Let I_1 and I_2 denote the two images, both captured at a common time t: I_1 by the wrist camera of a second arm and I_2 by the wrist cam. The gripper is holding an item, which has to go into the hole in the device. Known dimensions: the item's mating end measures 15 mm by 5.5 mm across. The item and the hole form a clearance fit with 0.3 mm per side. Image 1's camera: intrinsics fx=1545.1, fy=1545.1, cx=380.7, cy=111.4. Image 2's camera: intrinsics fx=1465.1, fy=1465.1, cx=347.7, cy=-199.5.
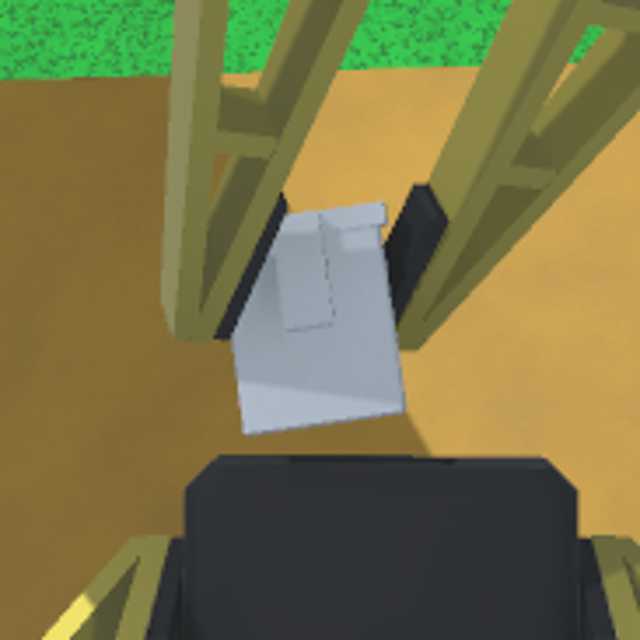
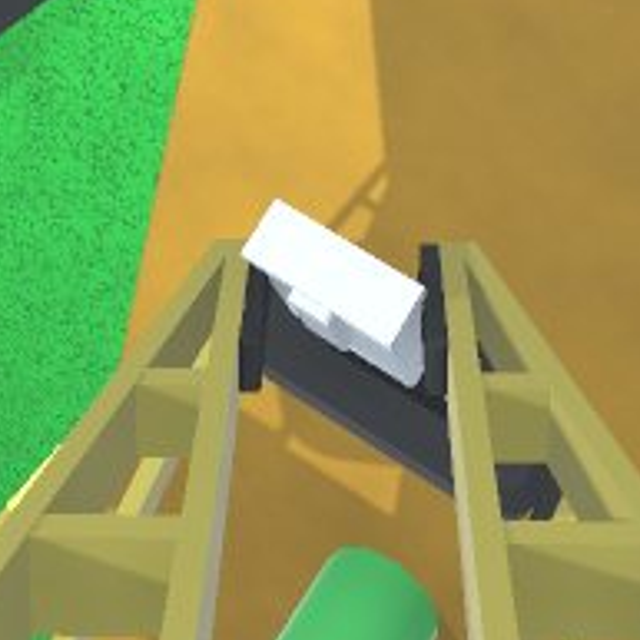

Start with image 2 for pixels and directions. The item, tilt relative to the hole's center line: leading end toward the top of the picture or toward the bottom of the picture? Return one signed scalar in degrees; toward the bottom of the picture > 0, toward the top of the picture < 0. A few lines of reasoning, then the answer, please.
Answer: Leading end at (365, 326)
10 mm back along its center line: (348, 298)
If it were straight, that would be at (361, 306)
The difference has a component of 8.3 px toward the top of the picture
At about 10.77 px/mm, that's 8.3 / 10.77 = 0.8 mm
Its rear end leans asin(0.8 / 10) = 5° that way, so its leading end points toward the bottom of the picture
Answer: +5
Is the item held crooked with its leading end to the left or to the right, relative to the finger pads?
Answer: Right
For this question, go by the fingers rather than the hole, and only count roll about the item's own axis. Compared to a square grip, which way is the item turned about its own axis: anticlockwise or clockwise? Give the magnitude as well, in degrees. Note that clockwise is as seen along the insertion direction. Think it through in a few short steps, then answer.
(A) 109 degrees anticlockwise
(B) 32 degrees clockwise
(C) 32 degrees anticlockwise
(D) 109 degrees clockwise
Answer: Across its leading end, its midline runs from (350, 350) to (379, 302)
Square in the fingers, that would run from (364, 354) to (365, 298)
So it's rolled about 32° clockwise
Answer: B
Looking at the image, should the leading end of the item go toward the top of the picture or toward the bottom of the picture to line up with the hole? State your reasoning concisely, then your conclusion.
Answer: Leading end at (365, 326), hole at (400, 355)
Gap along the axis ≈ 3.4 mm
Pushed straight in, it lands at (366, 332)
Its miss has a component of 23.4 px toward the top of the picture
Scale that way ≈ 10.15 px/mm
Offset = 23.4 / 10.15 = 2.3 mm
Answer: Down
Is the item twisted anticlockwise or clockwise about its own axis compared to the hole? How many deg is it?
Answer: 2 degrees clockwise
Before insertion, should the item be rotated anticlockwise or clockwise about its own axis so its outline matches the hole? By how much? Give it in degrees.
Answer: 2 degrees anticlockwise
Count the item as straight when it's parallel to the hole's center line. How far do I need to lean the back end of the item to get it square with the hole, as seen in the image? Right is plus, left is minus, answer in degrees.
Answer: 7°
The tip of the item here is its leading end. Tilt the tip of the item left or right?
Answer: Left
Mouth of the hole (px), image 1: (372, 460)
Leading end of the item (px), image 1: (327, 423)
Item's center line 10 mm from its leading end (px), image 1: (312, 315)
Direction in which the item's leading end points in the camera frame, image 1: [0.15, 0.98, -0.13]
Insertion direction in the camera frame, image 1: [-0.01, 0.99, -0.13]
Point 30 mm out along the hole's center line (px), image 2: (397, 296)
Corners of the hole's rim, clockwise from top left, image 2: (351, 288), (482, 368), (453, 424), (320, 342)
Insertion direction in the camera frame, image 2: [0.04, 0.50, 0.87]
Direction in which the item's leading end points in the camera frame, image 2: [0.17, 0.56, 0.81]
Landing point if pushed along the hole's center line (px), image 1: (326, 459)
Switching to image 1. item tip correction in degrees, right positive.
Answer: -9
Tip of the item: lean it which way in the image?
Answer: Left
